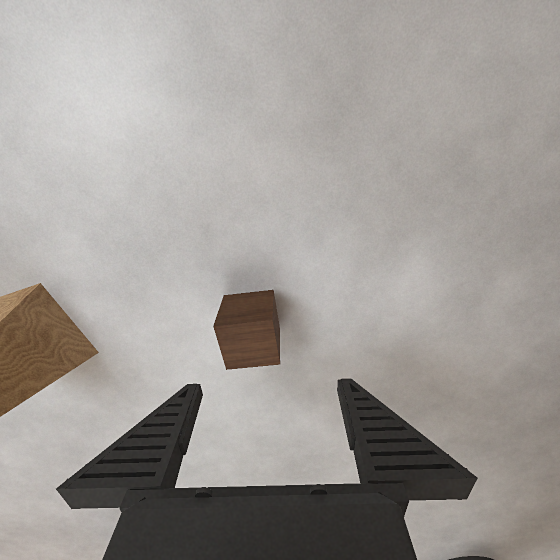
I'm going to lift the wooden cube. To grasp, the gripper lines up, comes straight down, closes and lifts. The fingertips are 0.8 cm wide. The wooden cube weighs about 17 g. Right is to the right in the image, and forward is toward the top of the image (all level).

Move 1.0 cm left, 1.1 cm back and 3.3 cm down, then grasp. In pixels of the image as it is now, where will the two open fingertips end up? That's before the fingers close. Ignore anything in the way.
(201, 356) and (308, 353)

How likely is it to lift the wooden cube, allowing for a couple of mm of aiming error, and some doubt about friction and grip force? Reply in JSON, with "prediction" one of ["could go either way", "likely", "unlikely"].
{"prediction": "could go either way"}

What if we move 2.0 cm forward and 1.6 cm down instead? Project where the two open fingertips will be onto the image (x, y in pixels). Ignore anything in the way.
(204, 333) and (335, 328)

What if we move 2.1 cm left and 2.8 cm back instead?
(168, 427) and (291, 423)
